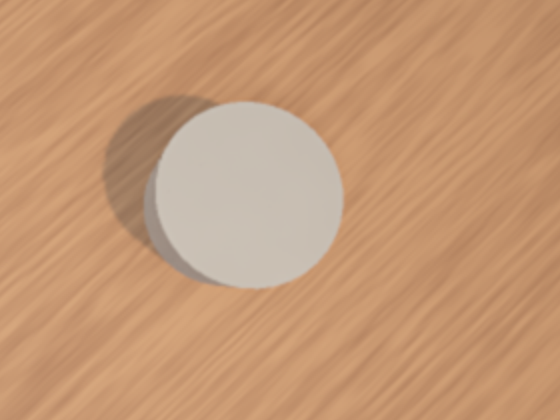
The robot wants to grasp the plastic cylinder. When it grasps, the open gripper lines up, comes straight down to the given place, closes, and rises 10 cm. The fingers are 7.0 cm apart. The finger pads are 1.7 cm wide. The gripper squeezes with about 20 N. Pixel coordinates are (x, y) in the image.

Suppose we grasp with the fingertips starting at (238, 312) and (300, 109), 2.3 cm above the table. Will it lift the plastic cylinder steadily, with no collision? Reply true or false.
true
